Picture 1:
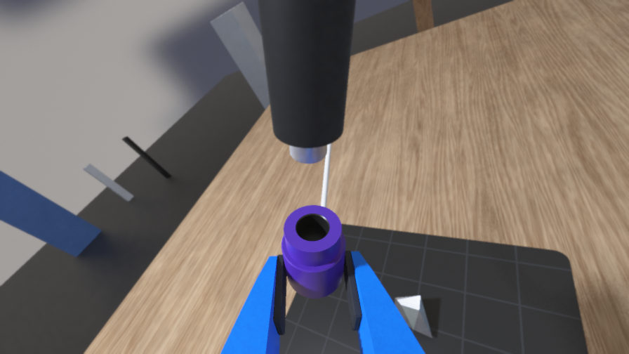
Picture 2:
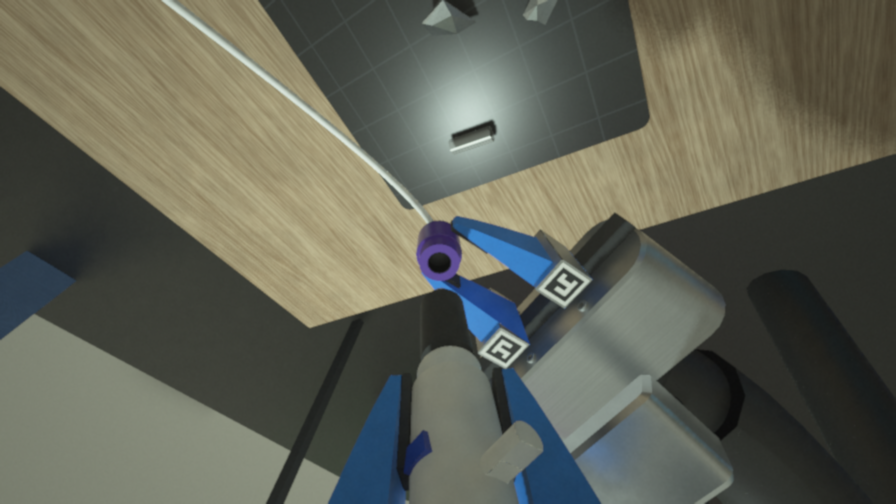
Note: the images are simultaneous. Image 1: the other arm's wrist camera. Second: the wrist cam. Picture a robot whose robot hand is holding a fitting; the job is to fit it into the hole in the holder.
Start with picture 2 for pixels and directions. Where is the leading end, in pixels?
(441, 297)
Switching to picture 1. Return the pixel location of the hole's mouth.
(312, 226)
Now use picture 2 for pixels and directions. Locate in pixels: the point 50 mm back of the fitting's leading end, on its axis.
(454, 425)
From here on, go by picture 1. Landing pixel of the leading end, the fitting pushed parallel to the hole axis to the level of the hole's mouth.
(312, 227)
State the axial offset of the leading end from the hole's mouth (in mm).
25.5 mm
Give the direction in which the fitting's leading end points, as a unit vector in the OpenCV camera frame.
[0.00, 0.74, 0.67]
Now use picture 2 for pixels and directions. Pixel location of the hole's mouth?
(439, 263)
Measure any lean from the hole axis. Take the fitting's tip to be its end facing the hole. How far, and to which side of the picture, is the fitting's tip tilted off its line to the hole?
2° to the left
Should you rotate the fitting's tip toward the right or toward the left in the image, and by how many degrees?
Toward the right, 2°
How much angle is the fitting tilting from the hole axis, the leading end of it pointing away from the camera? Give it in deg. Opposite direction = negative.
1
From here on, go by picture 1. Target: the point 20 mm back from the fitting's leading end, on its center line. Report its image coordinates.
(307, 51)
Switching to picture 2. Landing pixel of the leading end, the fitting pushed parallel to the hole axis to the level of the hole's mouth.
(439, 263)
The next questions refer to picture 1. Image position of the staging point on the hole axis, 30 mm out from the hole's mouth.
(307, 133)
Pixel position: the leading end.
(308, 152)
